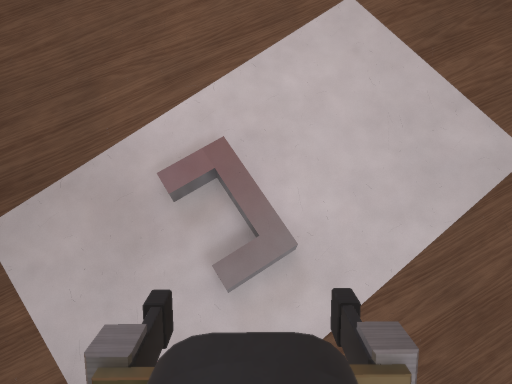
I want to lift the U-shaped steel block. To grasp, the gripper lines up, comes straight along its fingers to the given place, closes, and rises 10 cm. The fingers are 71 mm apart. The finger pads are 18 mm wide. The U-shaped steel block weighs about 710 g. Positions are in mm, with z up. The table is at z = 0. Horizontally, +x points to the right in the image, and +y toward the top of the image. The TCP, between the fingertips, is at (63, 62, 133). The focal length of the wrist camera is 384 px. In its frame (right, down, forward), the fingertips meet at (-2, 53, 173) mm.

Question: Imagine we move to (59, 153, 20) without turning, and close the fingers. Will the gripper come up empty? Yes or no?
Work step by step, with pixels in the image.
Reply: Open fingertips: (203, 201) and (291, 200)
Their height above the table: 20 mm
Way in: clear.
The fingers overlap it by 6 mm from their tips.
They meet a corner or a slope.
That's too steep for friction to hold.
Answer: Yes

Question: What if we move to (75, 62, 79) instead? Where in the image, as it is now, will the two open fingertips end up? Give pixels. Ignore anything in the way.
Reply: (212, 316) and (333, 315)

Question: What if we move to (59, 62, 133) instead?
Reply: (166, 310) and (323, 309)

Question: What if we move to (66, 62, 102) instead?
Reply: (190, 314) and (325, 313)
